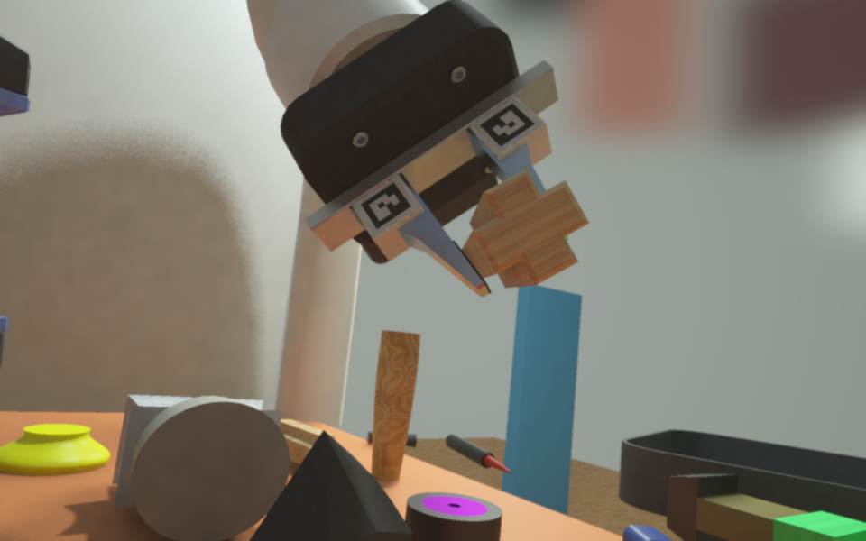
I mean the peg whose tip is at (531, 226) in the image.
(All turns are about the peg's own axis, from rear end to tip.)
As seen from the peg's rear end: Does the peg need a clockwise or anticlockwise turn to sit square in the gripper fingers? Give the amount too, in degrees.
clockwise, 5.2°
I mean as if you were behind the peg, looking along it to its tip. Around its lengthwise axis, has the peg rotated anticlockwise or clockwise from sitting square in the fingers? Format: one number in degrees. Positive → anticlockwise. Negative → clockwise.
5.2
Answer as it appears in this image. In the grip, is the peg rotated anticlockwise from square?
no
